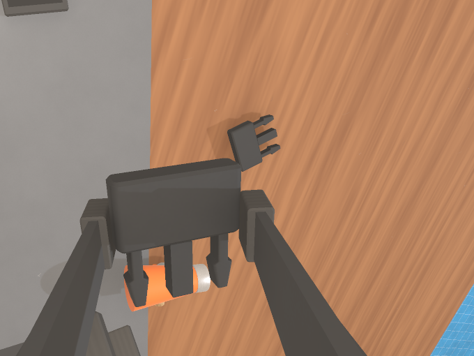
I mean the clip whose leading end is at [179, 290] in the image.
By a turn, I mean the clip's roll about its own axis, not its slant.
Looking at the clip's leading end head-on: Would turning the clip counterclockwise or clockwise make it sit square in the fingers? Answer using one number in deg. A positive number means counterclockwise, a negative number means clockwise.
19
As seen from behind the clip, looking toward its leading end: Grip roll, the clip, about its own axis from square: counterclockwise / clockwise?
counterclockwise
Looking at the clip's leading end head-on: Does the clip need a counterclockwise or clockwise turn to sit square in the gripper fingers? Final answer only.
counterclockwise
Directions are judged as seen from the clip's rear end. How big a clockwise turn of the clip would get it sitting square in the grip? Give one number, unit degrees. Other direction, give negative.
19
